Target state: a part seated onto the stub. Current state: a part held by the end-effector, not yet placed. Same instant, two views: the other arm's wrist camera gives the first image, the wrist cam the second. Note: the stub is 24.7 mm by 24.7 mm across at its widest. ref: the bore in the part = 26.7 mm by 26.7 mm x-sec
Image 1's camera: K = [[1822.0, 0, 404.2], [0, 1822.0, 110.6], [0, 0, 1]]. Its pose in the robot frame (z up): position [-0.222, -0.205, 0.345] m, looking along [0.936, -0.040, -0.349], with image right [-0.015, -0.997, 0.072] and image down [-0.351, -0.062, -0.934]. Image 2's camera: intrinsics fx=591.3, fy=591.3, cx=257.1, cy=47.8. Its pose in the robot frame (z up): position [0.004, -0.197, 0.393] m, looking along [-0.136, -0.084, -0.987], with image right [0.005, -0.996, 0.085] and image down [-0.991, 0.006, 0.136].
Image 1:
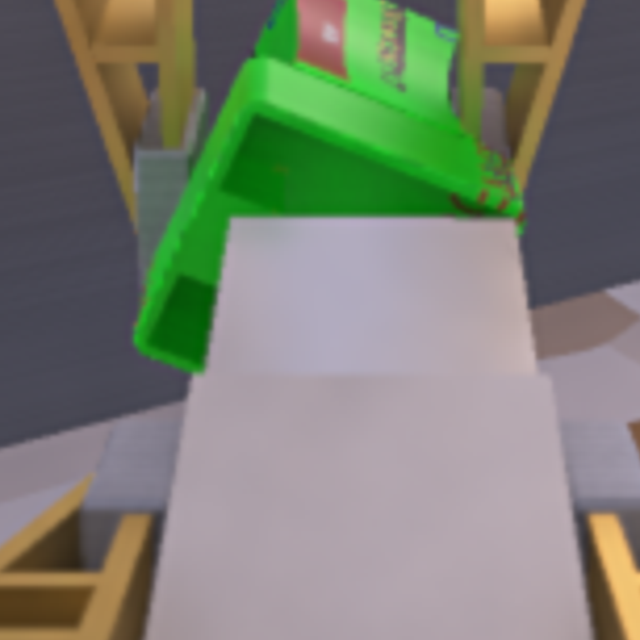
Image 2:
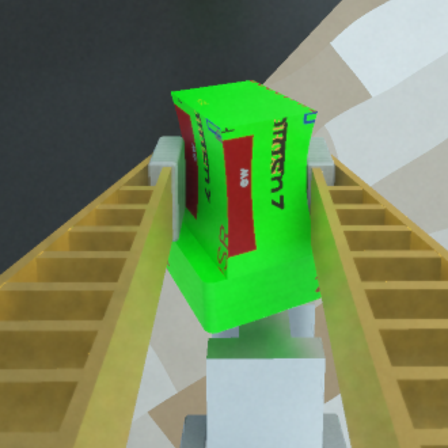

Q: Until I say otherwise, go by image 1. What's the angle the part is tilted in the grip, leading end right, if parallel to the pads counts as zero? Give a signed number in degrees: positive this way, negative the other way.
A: 2
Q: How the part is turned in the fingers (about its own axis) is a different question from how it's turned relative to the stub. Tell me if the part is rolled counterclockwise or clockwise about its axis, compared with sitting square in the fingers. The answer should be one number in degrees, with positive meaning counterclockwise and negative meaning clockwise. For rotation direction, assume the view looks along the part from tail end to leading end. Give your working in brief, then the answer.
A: Across its leading end, its midline runs from (185, 226) to (466, 334)
Square in the fingers, that would run from (173, 284) to (481, 278)
So it's rolled about 25° counterclockwise
Answer: 25
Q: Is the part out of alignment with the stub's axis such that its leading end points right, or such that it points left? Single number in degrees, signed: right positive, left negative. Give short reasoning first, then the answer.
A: Leading end at (328, 281)
30 mm back along its center line: (324, 149)
If it were straight, that would be at (335, 149)
The difference has a component of 10.8 px left
At about 9.08 px/mm, that's 10.8 / 9.08 = 1.2 mm
Its tail end leans asin(1.2 / 30) = 2° that way, so its leading end points right
Answer: 2
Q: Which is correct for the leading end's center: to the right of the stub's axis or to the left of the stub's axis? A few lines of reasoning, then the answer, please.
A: Leading end at (328, 281), stub at (372, 341)
Gap along the axis ≈ 10.8 mm
Pushed straight on, it lands at (325, 339)
Its miss has a component of 47.7 px left
Scale that way ≈ 11.14 px/mm
Offset = 47.7 / 11.14 = 4.3 mm
Answer: left
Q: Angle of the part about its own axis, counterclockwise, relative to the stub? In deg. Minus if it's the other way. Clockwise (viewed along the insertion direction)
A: 25
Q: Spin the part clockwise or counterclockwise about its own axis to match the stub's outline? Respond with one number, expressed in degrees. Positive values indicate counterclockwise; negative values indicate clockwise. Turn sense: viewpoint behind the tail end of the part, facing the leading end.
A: -25
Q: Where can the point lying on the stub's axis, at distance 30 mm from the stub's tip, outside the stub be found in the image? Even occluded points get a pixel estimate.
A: (374, 194)
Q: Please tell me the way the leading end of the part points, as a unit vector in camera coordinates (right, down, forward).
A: [0.05, 0.40, -0.92]
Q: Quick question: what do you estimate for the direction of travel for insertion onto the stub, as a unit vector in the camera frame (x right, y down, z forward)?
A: [0.01, 0.40, -0.92]
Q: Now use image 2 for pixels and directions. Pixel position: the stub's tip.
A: (264, 320)
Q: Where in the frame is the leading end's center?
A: (245, 278)
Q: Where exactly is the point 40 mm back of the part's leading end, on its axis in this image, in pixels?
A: (239, 106)
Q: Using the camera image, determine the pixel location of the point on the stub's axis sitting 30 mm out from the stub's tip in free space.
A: (265, 197)
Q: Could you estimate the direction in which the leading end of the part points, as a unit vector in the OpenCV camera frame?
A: [0.03, 0.98, 0.19]
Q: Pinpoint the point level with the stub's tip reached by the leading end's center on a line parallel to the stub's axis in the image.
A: (245, 321)
